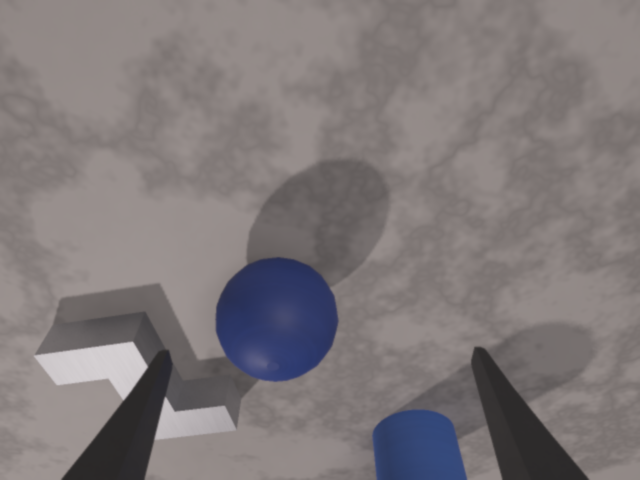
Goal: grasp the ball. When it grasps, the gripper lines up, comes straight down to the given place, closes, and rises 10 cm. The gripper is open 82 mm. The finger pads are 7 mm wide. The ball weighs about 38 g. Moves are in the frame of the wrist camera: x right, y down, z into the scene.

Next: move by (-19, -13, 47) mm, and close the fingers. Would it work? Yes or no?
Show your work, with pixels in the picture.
Open fingertips: (158, 290) and (381, 288)
Their height above the table: 32 mm
Way in: clear.
The fingers overlap it by 8 mm from their tips.
They meet a corner or a slope.
That's too steep for friction to hold.
Answer: No

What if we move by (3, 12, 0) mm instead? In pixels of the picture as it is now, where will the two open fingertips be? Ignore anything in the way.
(183, 402) and (485, 399)

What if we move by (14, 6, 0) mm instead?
(223, 379) and (524, 376)

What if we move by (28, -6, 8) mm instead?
(275, 330) and (560, 327)

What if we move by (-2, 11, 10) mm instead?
(174, 386) and (454, 384)

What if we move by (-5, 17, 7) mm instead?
(161, 411) and (448, 408)

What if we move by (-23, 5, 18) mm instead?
(115, 358) and (380, 355)
